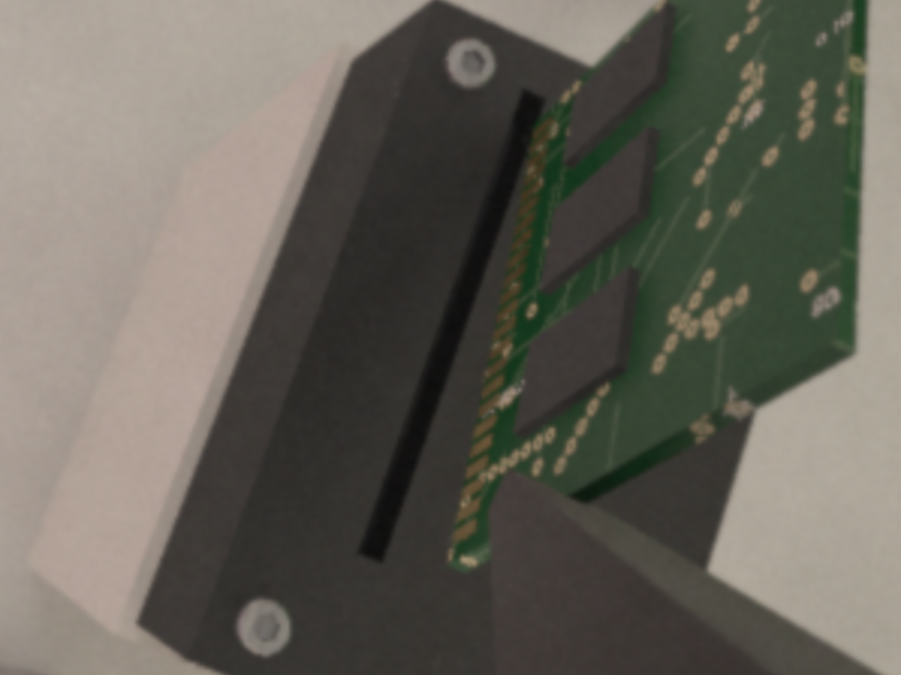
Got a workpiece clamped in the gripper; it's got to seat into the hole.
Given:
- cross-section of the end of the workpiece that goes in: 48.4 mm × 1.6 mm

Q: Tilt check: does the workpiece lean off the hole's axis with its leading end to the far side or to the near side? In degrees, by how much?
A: Near side, 12 degrees

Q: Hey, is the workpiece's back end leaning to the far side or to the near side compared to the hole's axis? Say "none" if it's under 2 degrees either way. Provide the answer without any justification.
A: Far side

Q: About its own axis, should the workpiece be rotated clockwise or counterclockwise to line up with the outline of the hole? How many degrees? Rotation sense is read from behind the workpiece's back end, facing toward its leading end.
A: Counterclockwise, 1 degree

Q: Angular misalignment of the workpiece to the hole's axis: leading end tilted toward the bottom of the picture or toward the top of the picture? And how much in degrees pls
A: Down, 18 degrees
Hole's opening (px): (455, 318)
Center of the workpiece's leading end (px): (502, 326)
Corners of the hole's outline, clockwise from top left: (523, 87), (546, 98), (382, 564), (357, 553)
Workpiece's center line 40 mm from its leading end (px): (798, 87)
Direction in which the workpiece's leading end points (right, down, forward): [-0.27, 0.48, 0.83]
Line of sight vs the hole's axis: 23 degrees
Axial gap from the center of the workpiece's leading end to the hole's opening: 11 mm
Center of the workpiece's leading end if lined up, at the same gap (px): (500, 309)
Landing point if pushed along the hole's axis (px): (457, 334)
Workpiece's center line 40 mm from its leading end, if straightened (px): (763, 284)
